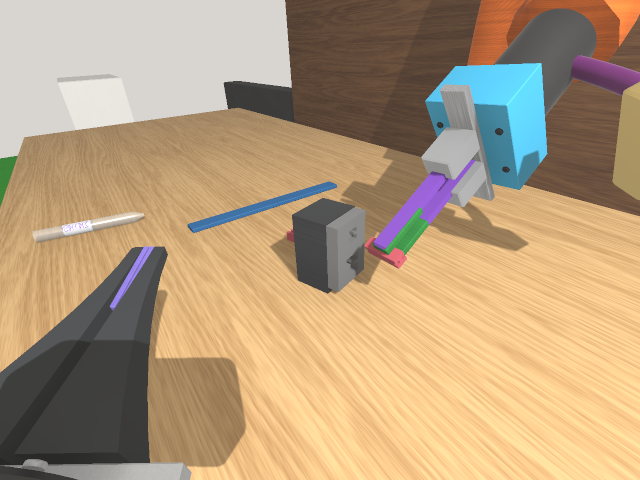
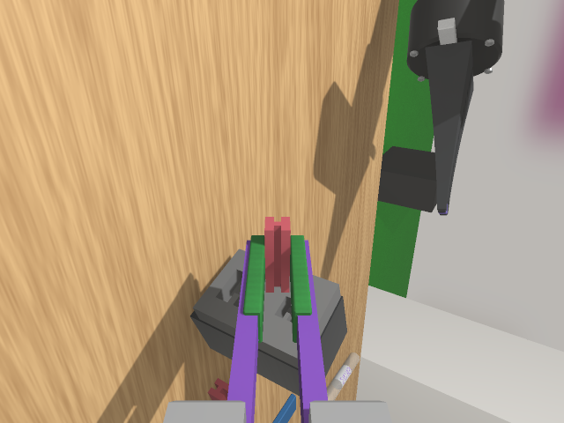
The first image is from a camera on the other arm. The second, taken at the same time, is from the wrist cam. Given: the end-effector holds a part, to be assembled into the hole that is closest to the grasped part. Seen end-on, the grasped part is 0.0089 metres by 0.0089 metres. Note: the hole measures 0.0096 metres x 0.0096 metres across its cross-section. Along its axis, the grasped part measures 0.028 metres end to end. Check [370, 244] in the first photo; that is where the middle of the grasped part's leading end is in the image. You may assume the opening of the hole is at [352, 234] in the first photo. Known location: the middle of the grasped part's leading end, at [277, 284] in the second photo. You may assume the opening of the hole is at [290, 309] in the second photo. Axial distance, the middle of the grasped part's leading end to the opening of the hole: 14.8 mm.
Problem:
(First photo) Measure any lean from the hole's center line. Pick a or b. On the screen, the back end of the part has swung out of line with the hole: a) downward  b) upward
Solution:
a

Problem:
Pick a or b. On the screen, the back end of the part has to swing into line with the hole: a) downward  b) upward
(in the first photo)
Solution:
b

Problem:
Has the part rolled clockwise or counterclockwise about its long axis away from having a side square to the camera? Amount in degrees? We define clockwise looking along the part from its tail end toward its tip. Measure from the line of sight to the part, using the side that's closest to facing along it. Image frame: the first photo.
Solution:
Can't tell exactly from this view: somewhere between 27.0° clockwise and 10.0° counterclockwise. A closer look or another angle would help.

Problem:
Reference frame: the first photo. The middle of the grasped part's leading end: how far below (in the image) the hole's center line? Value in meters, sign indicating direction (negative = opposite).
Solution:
0.0029

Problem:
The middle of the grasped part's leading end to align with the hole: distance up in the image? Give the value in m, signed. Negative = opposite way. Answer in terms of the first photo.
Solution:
0.0029

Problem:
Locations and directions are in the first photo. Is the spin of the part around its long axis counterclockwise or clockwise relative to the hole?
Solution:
Counterclockwise

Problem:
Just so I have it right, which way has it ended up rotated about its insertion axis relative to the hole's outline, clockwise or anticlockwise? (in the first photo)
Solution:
Anticlockwise

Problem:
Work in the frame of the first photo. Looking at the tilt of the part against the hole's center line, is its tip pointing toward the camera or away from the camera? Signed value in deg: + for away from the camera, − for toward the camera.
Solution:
15.0

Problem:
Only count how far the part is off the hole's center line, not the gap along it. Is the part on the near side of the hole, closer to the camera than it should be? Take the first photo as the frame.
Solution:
No
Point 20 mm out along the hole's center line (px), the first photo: [377, 242]
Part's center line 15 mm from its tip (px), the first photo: [386, 252]
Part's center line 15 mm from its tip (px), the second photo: [277, 253]
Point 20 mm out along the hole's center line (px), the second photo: [281, 280]
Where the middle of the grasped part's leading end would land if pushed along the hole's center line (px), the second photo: [284, 305]
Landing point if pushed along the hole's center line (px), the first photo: [352, 239]

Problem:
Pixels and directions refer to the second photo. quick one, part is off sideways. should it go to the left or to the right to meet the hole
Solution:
to the right

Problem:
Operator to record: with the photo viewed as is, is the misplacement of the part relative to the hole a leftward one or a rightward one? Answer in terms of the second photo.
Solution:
Leftward
